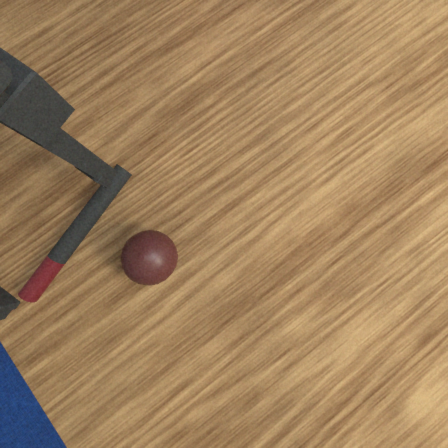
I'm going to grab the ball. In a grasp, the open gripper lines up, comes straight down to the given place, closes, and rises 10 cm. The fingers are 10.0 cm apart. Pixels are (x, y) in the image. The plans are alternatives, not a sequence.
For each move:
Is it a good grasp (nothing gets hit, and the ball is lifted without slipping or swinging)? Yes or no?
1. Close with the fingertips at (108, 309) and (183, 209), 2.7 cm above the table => Yes
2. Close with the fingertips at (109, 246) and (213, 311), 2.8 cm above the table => Yes
